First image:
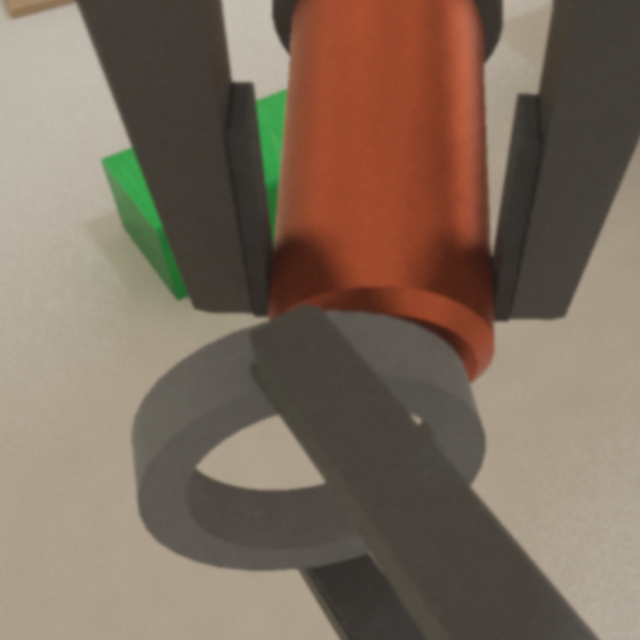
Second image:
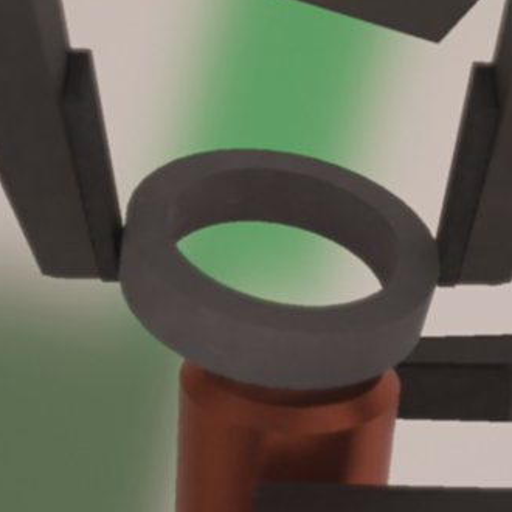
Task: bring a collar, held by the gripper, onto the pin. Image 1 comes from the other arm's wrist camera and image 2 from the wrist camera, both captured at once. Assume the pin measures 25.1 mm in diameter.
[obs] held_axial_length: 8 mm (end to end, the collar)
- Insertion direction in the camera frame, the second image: [-0.10, 0.91, 0.39]
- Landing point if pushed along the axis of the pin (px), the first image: (308, 375)
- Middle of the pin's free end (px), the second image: (291, 361)
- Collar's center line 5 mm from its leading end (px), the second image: (282, 252)
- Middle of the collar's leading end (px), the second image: (275, 287)
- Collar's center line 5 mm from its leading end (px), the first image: (313, 458)
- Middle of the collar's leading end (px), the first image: (305, 420)
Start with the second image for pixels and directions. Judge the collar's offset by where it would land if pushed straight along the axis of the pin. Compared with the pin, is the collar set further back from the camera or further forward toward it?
Further back
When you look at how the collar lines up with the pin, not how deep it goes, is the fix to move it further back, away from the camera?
No
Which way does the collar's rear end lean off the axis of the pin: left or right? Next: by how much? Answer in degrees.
Right, 7°
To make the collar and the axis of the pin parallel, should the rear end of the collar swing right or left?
Left
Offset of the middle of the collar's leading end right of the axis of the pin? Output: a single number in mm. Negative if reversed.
-2.5
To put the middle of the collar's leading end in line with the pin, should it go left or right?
Right
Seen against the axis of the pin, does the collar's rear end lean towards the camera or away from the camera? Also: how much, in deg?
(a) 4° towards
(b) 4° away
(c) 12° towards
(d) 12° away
c
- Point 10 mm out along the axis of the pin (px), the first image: (379, 448)
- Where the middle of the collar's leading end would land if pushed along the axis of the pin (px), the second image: (272, 329)
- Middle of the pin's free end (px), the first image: (381, 366)
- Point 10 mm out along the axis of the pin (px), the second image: (297, 280)
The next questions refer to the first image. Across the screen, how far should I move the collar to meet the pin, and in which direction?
7.9 mm to the right
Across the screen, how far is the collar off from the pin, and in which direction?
7.9 mm to the left
